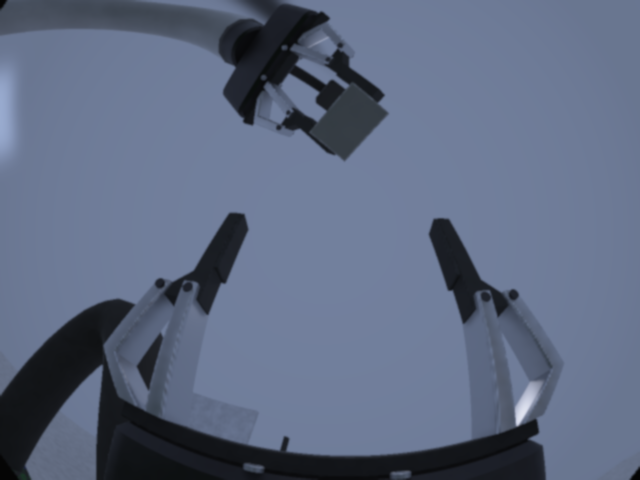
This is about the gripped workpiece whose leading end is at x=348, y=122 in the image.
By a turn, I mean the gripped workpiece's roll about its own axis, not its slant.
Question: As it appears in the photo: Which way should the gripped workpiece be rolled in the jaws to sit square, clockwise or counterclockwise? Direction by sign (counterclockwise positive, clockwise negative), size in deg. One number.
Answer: +2.5

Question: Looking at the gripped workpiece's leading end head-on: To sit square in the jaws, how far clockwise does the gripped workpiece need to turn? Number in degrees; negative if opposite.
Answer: -2.5
